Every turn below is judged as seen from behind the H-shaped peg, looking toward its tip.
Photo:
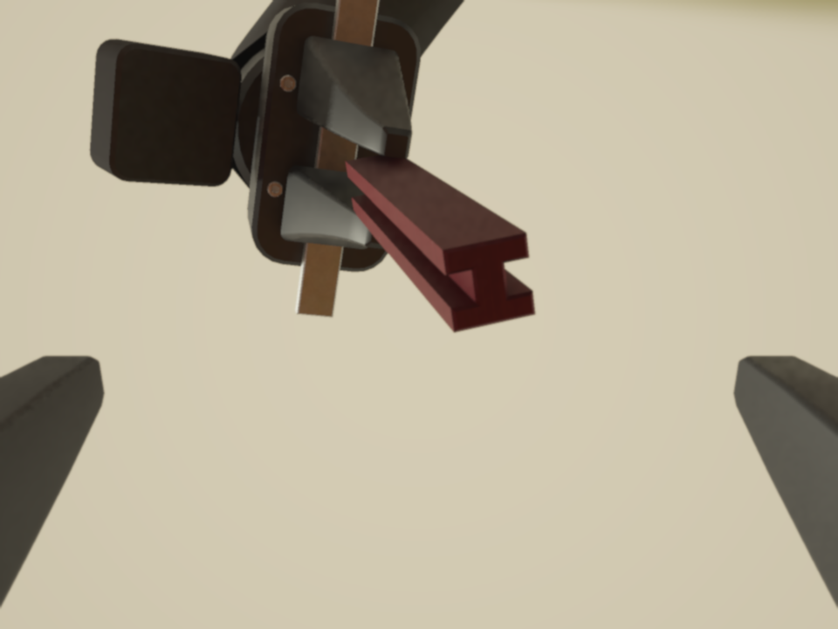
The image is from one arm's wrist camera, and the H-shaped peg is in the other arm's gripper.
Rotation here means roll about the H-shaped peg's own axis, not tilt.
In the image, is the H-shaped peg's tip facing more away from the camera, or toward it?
toward
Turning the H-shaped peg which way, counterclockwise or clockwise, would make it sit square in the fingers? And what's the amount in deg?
counterclockwise, 18°
